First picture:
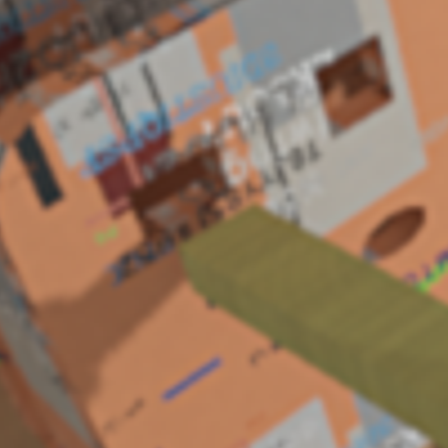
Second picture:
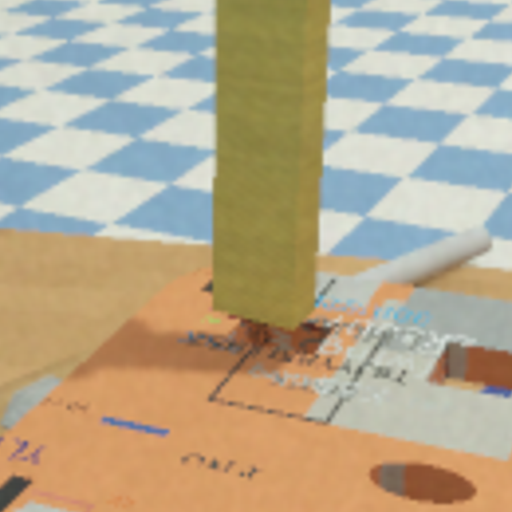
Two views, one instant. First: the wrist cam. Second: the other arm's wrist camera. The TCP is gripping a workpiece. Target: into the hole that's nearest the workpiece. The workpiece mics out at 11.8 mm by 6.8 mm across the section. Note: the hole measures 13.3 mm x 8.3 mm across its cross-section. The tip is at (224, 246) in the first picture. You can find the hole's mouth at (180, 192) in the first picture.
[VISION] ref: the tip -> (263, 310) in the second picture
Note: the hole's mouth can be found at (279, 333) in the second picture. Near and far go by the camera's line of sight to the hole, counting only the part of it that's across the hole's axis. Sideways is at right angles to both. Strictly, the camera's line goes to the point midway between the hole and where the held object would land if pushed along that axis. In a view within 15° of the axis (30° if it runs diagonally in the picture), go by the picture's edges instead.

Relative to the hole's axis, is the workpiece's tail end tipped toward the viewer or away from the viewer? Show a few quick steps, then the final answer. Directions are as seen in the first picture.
Tip at (224, 246)
30 mm back along its center line: (371, 331)
If it were straight, that would be at (369, 352)
The difference has a component of 9.9 px toward the viewer
At about 5.89 px/mm, that's 9.9 / 5.89 = 1.7 mm
Its tail end leans asin(1.7 / 30) = 3° that way, so its tip points away from the viewer
Answer: toward
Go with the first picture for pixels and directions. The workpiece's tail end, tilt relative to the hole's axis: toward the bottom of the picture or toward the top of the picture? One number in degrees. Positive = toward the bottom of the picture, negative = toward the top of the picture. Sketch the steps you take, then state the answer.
Tip at (224, 246)
30 mm back along its center line: (371, 331)
If it were straight, that would be at (369, 352)
The difference has a component of 18.6 px toward the top of the picture
At about 8.99 px/mm, that's 18.6 / 8.99 = 2.1 mm
Its tail end leans asin(2.1 / 30) = 4° that way, so its tip points toward the bottom of the picture
Answer: -4
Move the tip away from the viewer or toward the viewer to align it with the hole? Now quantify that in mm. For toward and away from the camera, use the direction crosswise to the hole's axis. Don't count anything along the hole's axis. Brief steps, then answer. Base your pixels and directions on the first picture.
The first picture: tip at (224, 246), hole at (180, 192)
The second picture: tip at (263, 310), hole at (279, 333)
Let g be the gap along the axis, d the offset away from the first picture's camera, and s the offset downward in the first picture
s ≈ 2.3 mm
In the first picture it looks 8.2 mm out along the axis: 0.63 g + 0.77 d - 0.01 s = 8.2
In the second picture it looks 3.1 mm out along the axis: 0.87 g - 0.49 d - 0.02 s = 3.1
Solving: g = 6.6 mm, d = 5.3 mm
Answer: 5.3 mm toward
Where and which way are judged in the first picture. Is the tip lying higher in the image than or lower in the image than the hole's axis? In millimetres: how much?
2.3 mm lower
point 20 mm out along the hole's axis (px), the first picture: (270, 256)
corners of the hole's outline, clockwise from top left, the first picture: (125, 193), (214, 140), (233, 191), (146, 245)
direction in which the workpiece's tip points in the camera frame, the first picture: [-0.69, -0.31, 0.65]
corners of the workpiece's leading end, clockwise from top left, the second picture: (212, 310), (237, 292), (314, 310), (292, 330)
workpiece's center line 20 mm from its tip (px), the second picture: (268, 165)
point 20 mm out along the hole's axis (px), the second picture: (275, 200)
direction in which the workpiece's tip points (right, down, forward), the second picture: [-0.04, 0.90, 0.43]
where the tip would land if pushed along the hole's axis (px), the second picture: (265, 353)
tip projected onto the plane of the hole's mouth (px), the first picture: (196, 226)
